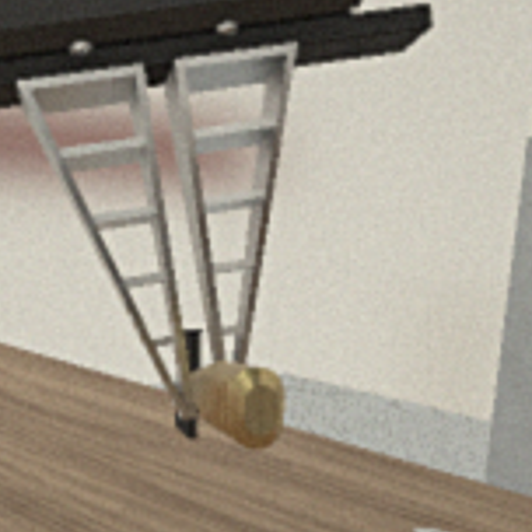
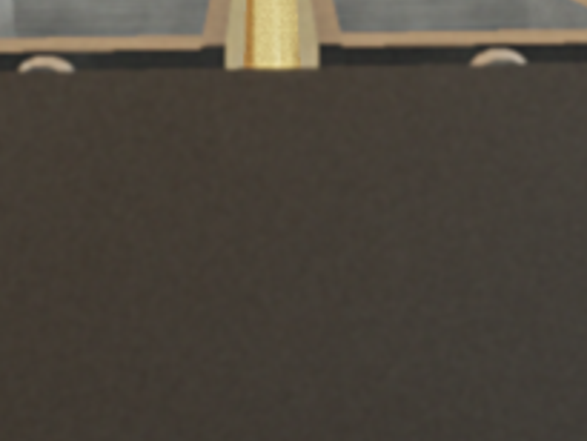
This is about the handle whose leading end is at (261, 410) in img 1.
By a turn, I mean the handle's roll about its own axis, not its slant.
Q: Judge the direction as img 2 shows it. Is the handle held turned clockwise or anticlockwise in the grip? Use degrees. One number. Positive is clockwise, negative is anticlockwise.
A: -12

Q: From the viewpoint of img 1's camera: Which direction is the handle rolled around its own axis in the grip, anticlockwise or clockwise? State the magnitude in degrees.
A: clockwise, 12°

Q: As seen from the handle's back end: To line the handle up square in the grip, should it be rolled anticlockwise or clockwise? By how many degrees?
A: clockwise, 12°
